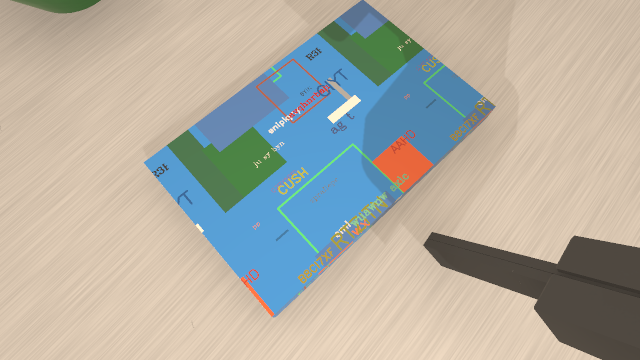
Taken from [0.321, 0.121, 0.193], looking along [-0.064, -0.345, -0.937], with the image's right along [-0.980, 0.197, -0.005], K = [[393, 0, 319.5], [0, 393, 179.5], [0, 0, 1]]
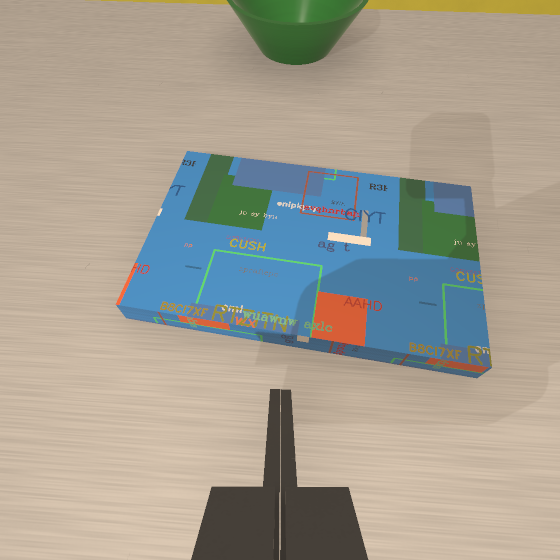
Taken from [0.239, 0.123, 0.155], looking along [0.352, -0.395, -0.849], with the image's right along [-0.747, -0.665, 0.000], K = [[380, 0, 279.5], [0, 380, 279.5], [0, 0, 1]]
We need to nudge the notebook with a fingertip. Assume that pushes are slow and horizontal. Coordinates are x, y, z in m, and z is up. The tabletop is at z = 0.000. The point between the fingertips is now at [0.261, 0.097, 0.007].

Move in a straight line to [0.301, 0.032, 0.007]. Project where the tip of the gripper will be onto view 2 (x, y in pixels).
[309, 249]

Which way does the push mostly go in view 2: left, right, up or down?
up

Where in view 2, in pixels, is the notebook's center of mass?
[310, 247]

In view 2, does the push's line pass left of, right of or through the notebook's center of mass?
Through it

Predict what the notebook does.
It slides along with almost no turn.
